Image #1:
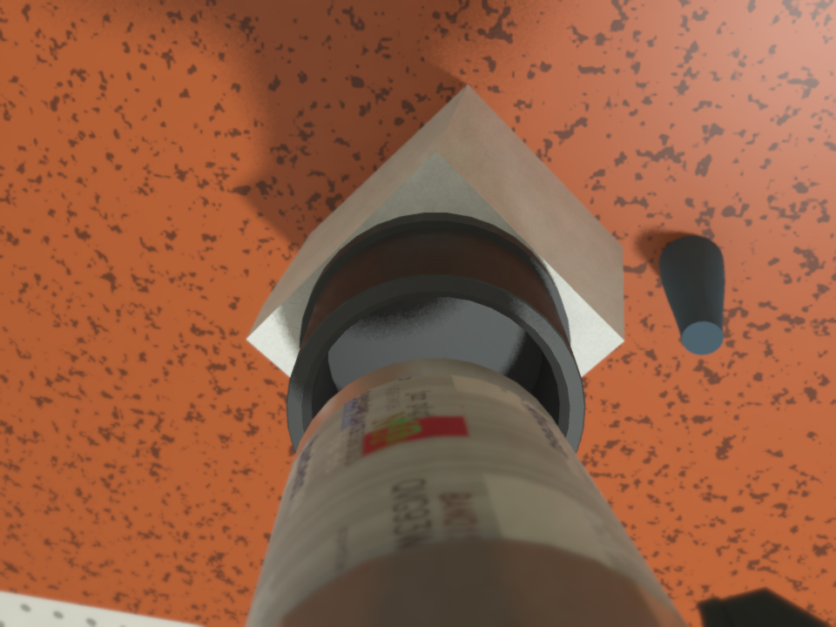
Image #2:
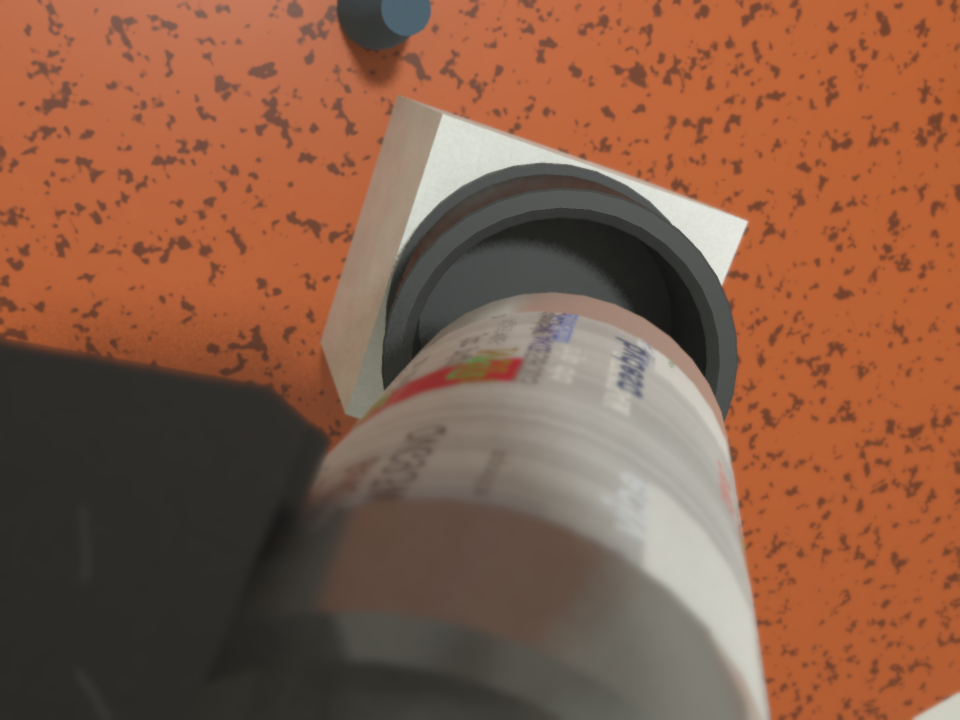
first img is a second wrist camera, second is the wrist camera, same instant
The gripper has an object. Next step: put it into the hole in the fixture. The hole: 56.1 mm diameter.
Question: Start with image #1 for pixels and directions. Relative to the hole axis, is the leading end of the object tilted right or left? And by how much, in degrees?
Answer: left, 3.3 degrees
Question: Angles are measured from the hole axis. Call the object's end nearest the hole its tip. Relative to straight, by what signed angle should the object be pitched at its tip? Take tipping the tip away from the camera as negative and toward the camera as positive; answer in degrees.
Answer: +11.0°
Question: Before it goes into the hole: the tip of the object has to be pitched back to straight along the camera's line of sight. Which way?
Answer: Toward the lens
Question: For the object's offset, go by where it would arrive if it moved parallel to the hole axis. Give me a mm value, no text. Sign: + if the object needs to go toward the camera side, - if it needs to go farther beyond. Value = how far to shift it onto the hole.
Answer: -5
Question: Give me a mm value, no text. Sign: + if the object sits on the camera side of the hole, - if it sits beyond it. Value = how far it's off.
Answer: 5
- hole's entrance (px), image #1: (435, 416)
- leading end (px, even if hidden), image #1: (431, 493)
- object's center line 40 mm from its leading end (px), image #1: (448, 606)
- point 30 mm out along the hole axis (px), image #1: (436, 491)
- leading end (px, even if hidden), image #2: (554, 455)
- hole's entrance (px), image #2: (560, 368)
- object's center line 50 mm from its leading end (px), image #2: (501, 632)
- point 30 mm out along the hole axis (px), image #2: (577, 417)
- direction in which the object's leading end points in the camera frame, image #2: [0.18, -0.28, 0.94]
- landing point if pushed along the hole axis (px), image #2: (536, 384)
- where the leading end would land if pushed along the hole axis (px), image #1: (431, 395)
